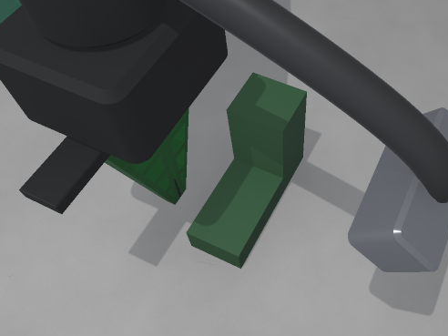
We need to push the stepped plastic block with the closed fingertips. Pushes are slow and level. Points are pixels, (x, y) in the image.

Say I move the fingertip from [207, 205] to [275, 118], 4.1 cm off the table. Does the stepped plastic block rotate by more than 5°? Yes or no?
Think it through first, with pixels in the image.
In the image, it goes mostly up.
The center of mass is at [258, 162]. Projected to the push's height, it's at [256, 143].
The push's line passes through the center of mass.
Pushing up, through the center of mass, slides it with almost no turn.
Answer: No
